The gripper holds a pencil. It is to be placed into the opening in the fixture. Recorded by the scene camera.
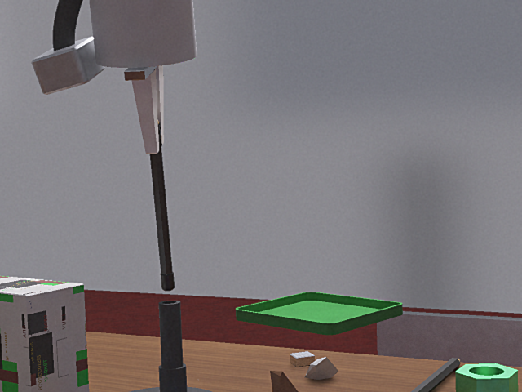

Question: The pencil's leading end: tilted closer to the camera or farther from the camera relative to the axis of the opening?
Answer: farther

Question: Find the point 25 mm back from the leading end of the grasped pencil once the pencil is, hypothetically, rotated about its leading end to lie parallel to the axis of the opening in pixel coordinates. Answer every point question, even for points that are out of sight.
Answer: x=166, y=254

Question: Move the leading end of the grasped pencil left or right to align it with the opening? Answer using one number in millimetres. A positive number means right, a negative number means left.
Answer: 0

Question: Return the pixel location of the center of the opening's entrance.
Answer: x=169, y=302

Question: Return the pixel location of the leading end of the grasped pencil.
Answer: x=168, y=289

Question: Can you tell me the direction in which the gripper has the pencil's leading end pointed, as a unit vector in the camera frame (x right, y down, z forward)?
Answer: [0.05, 0.94, 0.32]

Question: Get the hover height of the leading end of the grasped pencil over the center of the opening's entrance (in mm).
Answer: 8

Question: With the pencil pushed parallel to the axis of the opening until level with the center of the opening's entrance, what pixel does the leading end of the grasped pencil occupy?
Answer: x=168, y=299

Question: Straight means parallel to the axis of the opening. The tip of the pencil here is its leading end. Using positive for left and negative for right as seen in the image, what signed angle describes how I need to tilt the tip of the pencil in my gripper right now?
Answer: 2°

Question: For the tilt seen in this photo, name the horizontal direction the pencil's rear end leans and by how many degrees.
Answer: Left, 2°

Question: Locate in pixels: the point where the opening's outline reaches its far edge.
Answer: x=169, y=301

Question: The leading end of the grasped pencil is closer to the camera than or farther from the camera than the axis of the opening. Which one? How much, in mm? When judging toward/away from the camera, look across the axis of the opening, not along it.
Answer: Hard to tell from this view: somewhere between 1 mm closer and 16 mm farther. A closer look or another angle would help.

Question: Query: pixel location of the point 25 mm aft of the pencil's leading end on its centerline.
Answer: x=165, y=256
